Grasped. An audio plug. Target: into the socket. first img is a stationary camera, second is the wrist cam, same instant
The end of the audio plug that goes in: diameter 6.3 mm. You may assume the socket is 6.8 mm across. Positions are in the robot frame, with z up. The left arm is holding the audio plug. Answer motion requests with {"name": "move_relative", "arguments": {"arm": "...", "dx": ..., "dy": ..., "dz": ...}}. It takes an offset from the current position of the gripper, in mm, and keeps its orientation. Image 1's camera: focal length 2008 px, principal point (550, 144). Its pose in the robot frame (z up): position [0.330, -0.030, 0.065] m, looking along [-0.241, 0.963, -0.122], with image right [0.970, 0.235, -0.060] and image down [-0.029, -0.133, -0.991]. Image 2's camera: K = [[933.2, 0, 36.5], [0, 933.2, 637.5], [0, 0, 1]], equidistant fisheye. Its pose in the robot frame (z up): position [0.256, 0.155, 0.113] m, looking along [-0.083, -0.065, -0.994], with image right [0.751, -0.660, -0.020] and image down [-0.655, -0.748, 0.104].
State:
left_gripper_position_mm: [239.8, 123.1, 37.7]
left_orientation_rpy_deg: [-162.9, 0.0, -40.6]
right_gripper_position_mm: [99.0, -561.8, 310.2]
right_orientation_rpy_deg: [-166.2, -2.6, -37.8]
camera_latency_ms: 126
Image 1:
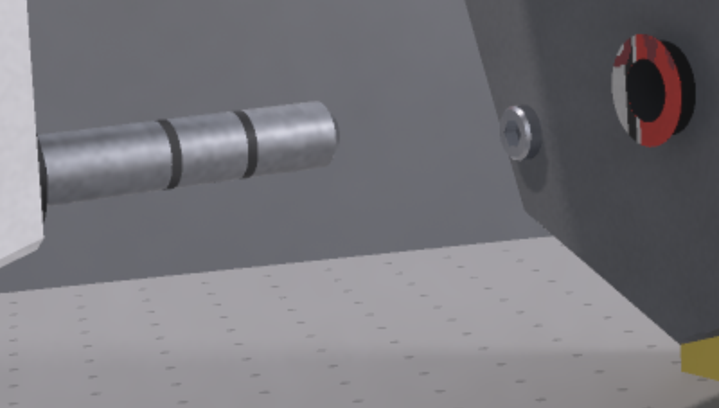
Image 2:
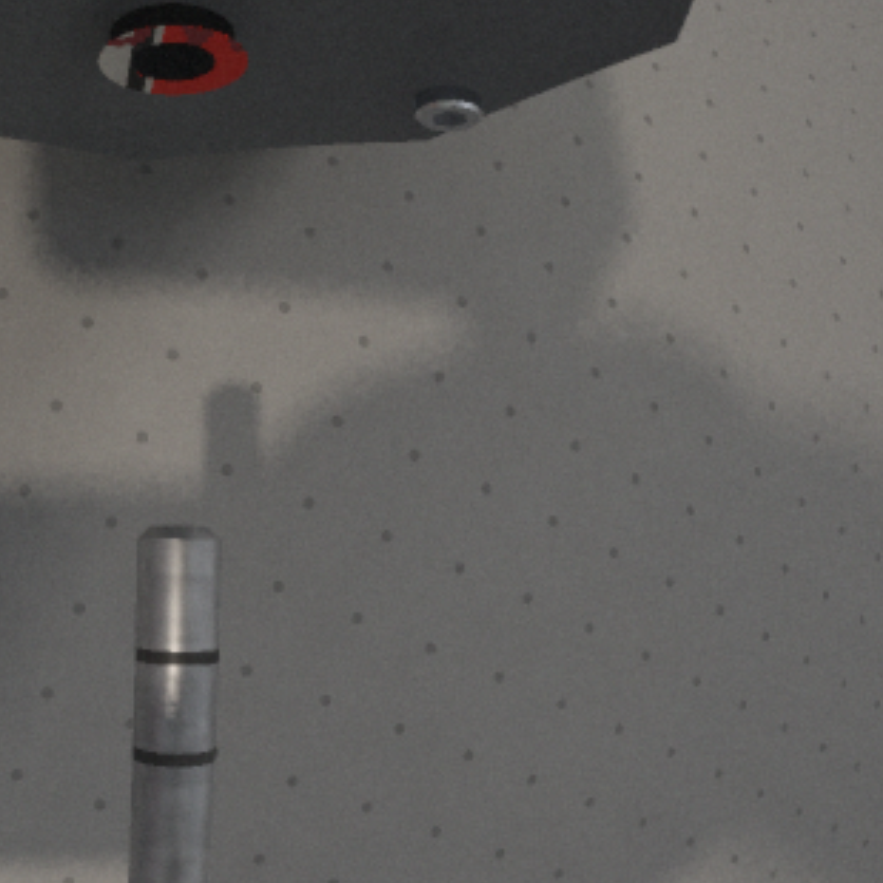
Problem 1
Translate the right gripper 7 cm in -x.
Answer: {"name": "move_relative", "arguments": {"arm": "right", "dx": -70.0, "dy": 0.0, "dz": 0.0}}
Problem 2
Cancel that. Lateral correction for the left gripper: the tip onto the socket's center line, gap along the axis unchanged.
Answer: {"name": "move_relative", "arguments": {"arm": "left", "dx": 0.1, "dy": -0.1, "dz": 0.1}}
